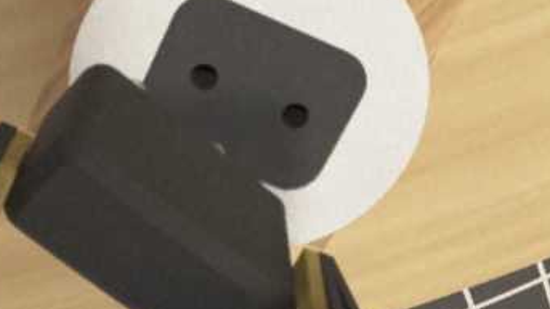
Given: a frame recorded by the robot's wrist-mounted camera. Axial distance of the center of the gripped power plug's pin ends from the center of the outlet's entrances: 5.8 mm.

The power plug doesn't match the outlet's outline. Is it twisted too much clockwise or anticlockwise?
clockwise

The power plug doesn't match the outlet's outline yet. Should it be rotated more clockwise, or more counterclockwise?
It should be rotated more counterclockwise.

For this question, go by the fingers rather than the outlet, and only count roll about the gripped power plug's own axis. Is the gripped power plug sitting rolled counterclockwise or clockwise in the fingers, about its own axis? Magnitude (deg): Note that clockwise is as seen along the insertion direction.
clockwise, 17 degrees

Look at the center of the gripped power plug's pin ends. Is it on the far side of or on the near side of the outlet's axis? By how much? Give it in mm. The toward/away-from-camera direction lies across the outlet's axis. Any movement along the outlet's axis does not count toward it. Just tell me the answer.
far side, 3 mm

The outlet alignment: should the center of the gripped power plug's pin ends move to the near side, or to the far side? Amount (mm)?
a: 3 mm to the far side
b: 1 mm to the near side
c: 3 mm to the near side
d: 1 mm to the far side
c
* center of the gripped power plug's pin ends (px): (173, 120)
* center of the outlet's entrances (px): (250, 96)
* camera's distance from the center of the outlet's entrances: 16.3 cm
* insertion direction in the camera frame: [0.00, -0.25, 0.97]
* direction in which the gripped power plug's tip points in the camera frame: [0.00, -0.25, 0.97]
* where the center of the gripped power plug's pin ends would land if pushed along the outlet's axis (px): (175, 108)
